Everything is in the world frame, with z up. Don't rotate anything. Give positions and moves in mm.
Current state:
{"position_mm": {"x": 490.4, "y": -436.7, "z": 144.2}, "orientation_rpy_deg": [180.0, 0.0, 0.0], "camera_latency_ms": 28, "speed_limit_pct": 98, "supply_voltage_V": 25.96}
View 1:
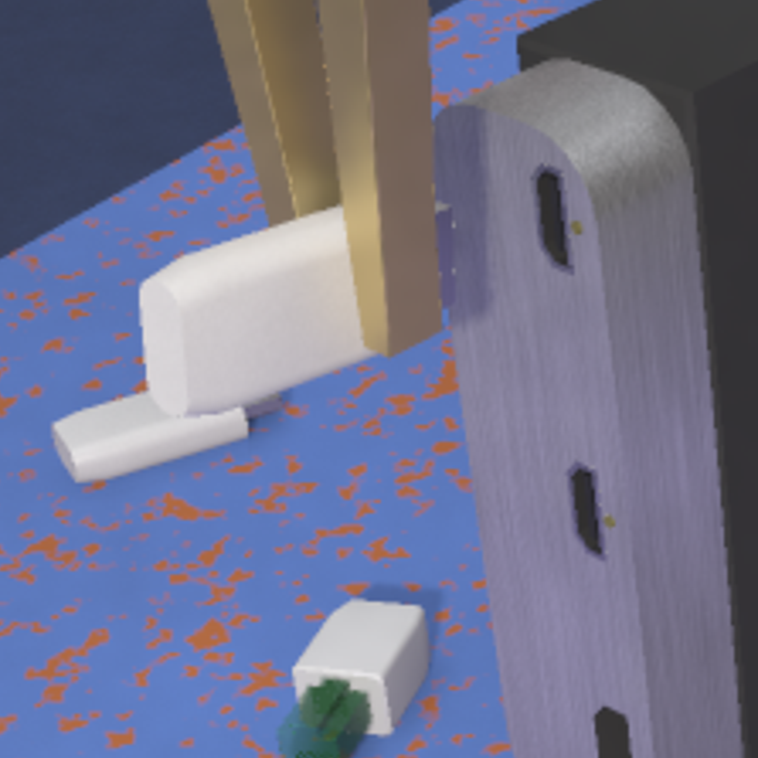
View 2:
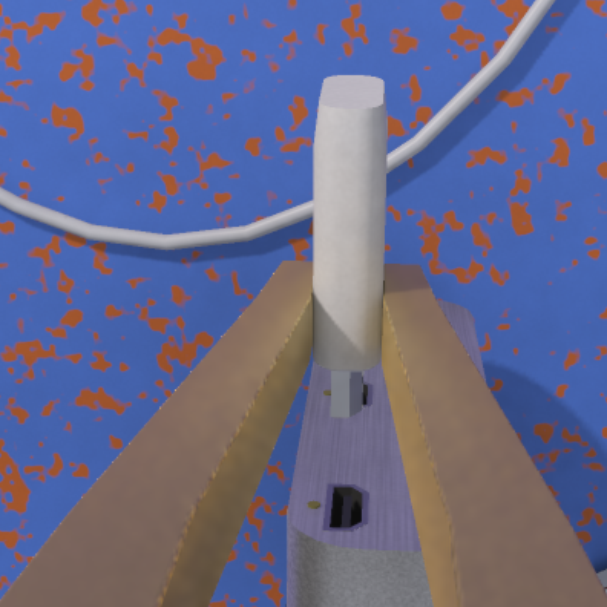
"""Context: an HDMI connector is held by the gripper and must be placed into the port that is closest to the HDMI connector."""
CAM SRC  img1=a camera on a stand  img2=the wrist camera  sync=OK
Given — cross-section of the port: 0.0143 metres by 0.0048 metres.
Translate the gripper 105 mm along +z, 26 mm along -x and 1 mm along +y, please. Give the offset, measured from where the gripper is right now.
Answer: {"x": -26.0, "y": 1.0, "z": 105.0}
